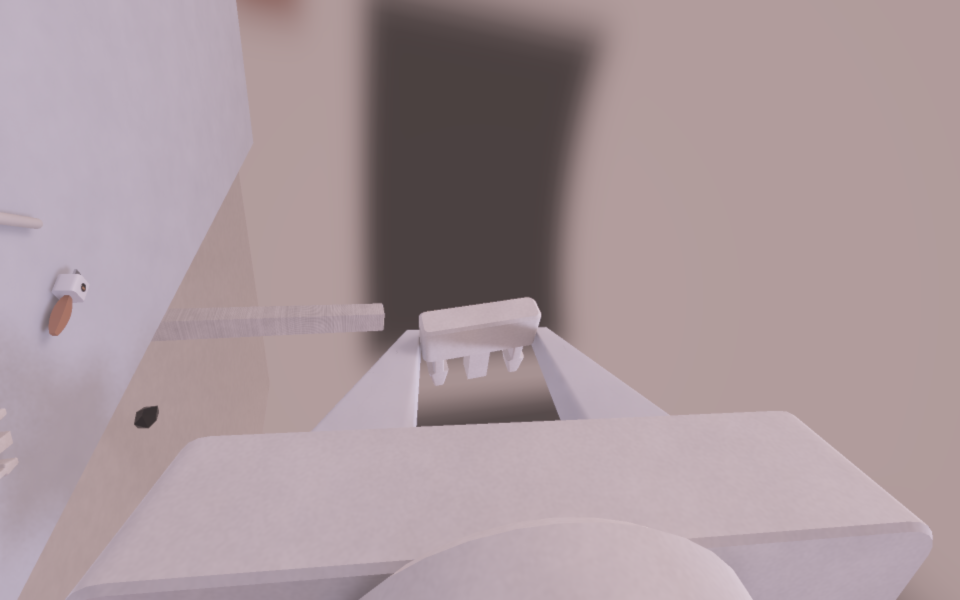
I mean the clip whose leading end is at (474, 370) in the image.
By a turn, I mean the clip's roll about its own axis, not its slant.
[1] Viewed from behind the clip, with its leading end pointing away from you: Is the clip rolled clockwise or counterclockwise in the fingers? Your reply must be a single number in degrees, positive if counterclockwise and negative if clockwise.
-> 10
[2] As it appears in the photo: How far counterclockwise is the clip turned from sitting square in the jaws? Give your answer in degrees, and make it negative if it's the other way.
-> 10
